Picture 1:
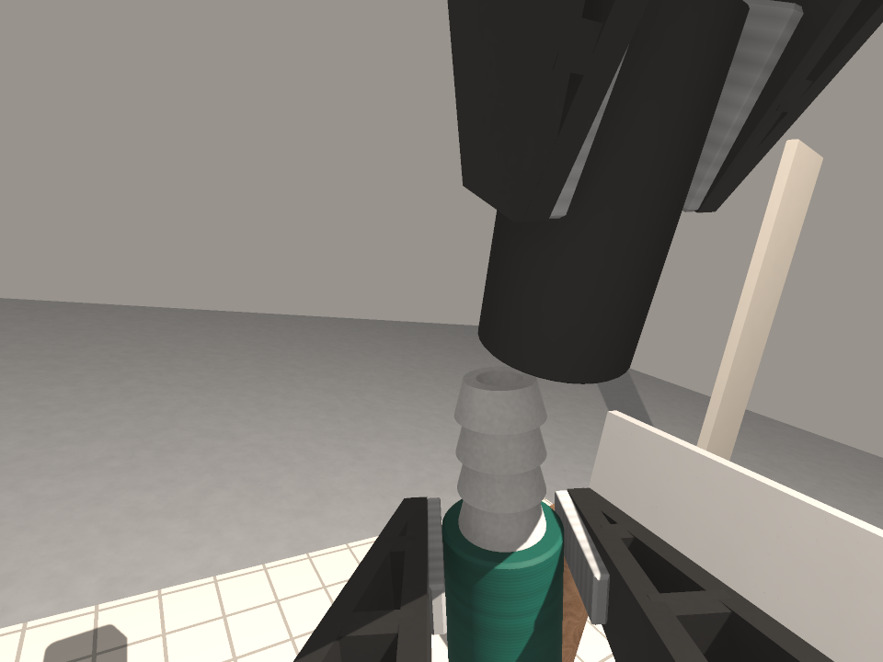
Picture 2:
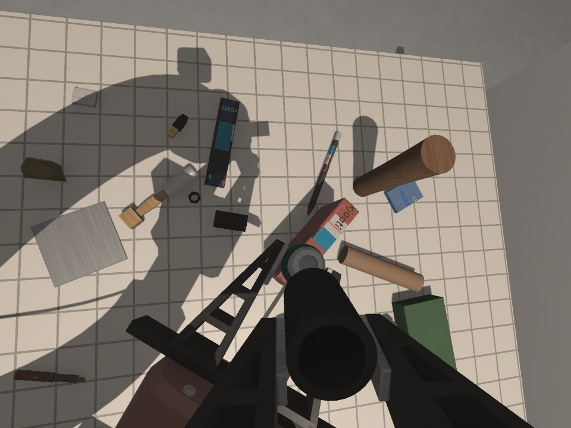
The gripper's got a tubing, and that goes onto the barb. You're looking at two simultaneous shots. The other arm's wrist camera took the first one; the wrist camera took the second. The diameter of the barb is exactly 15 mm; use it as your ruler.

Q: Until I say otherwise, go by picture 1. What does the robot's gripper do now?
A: Swing the tubing's back end 10.6° left and 11.7° to the far side, pivoting on its leading end. Shift the tubing 7.7 mm left and 7.8 mm to the far side. Then slide it straight on.
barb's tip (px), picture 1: (499,377)
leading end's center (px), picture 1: (552,343)
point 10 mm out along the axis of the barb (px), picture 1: (498,316)
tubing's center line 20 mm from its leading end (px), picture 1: (588,194)
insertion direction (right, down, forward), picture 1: [0.04, 0.97, 0.23]
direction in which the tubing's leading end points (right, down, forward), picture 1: [-0.10, 0.89, 0.45]
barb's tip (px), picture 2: (308,264)
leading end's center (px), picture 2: (312,296)
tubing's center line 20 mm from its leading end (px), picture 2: (320,321)
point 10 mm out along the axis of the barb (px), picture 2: (310,264)
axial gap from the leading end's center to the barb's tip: 7.8 mm
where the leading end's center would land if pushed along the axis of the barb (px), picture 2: (310,294)
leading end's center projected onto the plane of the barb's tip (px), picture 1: (551,397)
